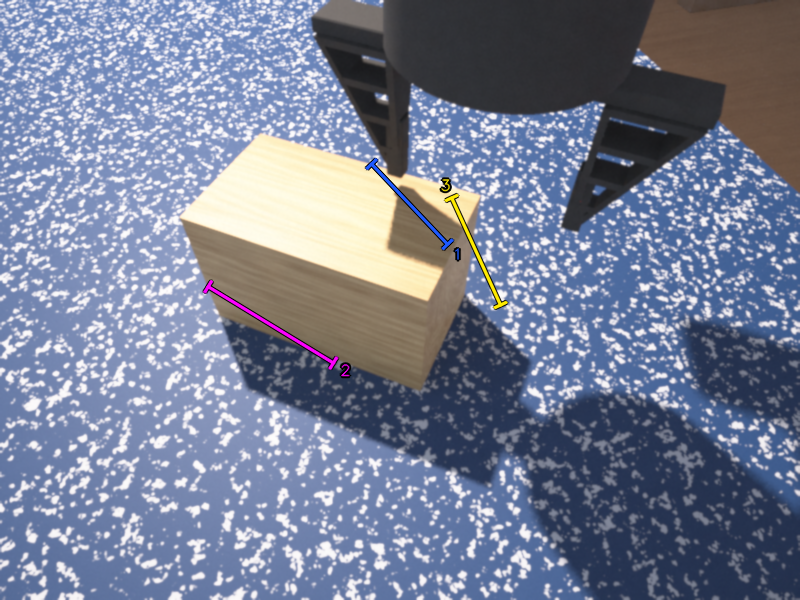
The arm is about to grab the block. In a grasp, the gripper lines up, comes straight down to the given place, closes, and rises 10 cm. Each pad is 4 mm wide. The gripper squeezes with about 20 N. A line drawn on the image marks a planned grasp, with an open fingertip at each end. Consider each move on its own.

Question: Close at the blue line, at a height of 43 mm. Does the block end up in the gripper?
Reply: No

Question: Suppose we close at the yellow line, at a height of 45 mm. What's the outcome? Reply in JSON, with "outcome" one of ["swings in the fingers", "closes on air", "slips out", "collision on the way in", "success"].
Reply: {"outcome": "slips out"}
